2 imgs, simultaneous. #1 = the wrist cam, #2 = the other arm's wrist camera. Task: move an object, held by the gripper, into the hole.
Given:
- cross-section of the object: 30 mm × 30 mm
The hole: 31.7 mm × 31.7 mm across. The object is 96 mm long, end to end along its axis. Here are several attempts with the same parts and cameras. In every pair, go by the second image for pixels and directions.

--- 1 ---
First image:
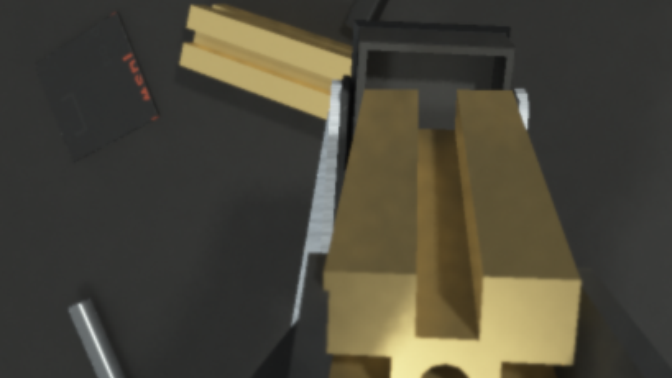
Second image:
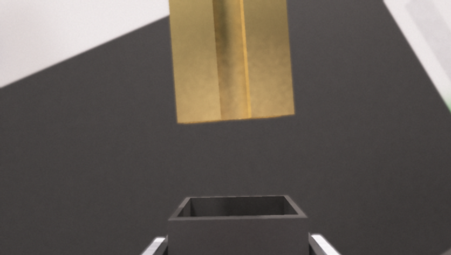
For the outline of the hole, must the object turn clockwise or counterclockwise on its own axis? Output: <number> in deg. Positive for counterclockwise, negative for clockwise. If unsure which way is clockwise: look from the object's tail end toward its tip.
-3
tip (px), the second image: [233, 119]
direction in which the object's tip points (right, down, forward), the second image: [0.07, 1.00, 0.01]

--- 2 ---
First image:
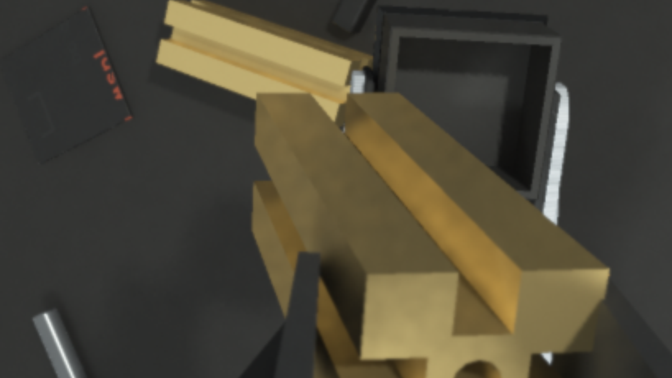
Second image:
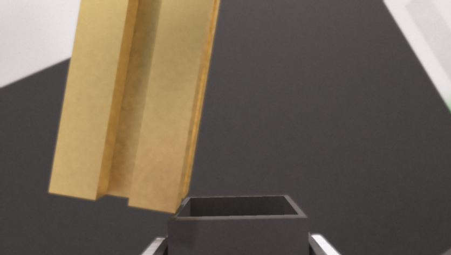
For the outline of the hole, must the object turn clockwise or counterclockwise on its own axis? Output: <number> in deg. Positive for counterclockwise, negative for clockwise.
-1
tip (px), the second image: [128, 192]
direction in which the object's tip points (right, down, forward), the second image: [-0.16, 0.99, 0.00]

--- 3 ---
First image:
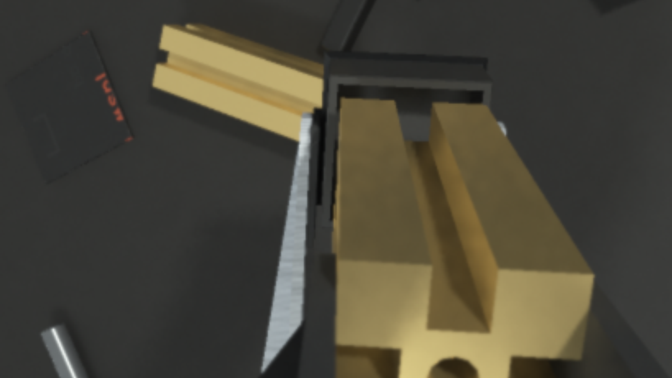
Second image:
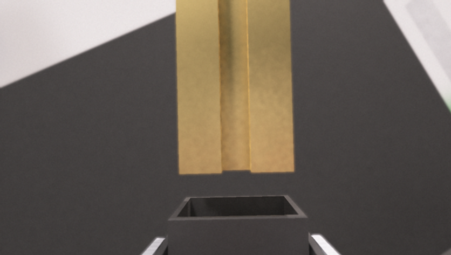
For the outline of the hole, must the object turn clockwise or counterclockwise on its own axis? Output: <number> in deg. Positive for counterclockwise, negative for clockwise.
0
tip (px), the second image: [236, 168]
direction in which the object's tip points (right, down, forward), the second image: [0.02, 1.00, -0.02]

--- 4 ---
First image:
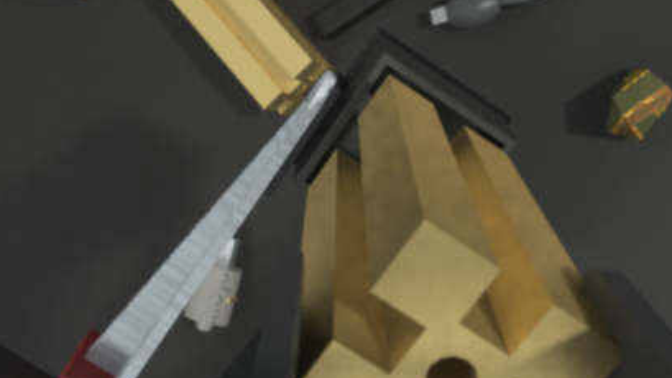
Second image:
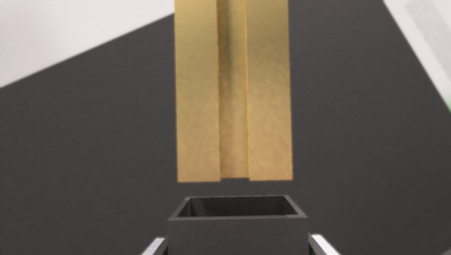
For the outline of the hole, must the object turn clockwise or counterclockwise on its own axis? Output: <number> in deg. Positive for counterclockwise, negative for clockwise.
0
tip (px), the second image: [235, 175]
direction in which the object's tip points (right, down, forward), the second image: [0.02, 1.00, -0.02]

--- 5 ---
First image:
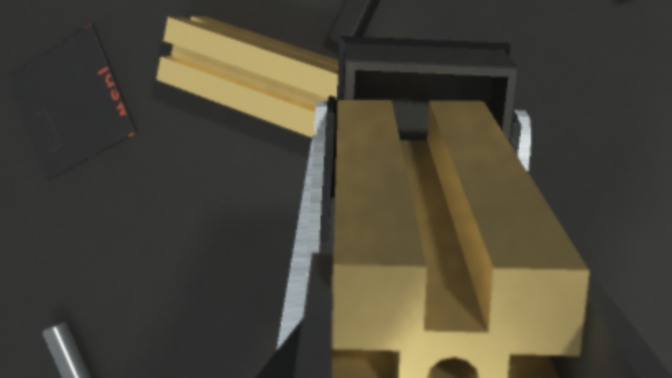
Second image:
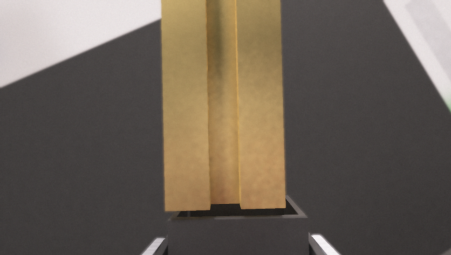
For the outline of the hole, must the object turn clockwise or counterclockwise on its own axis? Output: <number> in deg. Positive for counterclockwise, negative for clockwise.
-2
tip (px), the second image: [224, 199]
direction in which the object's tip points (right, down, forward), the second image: [0.02, 1.00, -0.02]

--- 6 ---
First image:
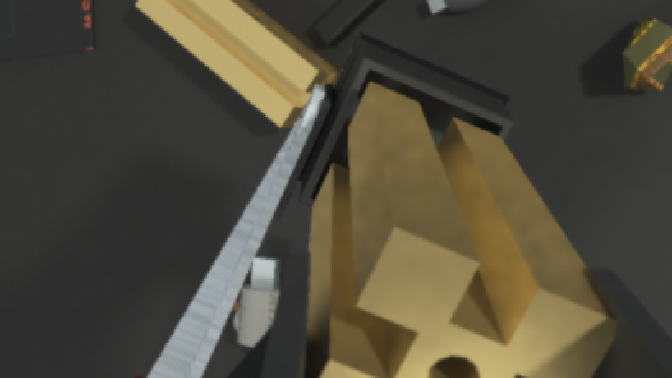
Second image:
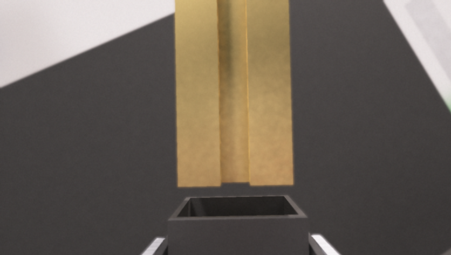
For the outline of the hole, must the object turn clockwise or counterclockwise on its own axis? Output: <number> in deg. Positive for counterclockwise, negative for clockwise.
0
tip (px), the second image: [235, 179]
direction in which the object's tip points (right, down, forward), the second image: [0.02, 1.00, -0.03]
